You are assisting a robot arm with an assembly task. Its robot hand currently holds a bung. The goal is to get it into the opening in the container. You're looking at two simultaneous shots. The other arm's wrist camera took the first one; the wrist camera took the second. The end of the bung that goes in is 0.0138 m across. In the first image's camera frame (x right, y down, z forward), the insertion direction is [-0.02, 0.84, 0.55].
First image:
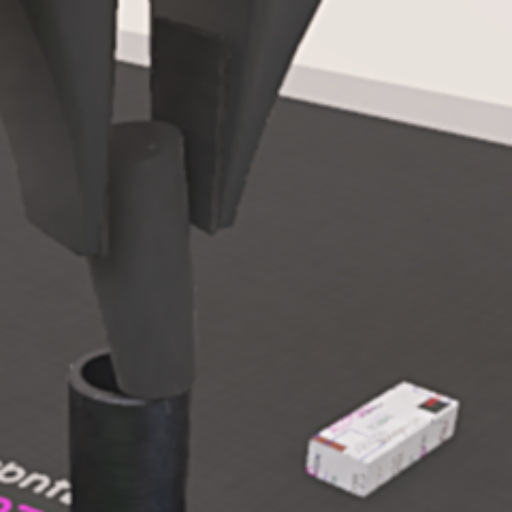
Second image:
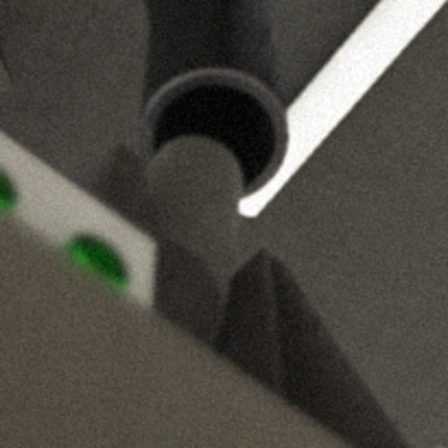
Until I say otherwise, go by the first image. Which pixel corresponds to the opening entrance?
[130, 372]
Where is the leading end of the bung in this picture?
[158, 376]
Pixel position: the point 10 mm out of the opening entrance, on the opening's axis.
[132, 307]
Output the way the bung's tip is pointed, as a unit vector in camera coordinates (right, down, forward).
[0.15, 0.77, 0.62]
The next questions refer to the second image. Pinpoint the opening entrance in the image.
[214, 141]
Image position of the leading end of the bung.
[195, 181]
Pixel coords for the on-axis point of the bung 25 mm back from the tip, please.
[160, 267]
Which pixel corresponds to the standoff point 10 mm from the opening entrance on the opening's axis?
[215, 180]
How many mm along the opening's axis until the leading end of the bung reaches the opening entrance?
1.2 mm
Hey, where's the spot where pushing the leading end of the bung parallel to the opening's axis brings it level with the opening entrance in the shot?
[195, 176]
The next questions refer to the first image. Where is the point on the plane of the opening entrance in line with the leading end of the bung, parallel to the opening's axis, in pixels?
[157, 384]
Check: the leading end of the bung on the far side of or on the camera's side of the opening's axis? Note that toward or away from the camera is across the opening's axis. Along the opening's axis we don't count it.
camera's side
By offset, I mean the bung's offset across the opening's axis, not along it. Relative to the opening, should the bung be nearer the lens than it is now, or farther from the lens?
Farther
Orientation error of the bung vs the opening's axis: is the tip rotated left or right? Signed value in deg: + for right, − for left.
9
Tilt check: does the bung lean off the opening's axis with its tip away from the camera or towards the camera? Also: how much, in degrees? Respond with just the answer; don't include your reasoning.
away, 6°
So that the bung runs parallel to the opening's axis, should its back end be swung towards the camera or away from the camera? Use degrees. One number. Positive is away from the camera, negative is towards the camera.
6
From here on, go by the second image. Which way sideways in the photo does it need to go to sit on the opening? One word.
right
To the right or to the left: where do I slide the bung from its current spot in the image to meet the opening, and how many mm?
To the right, 2.4 mm
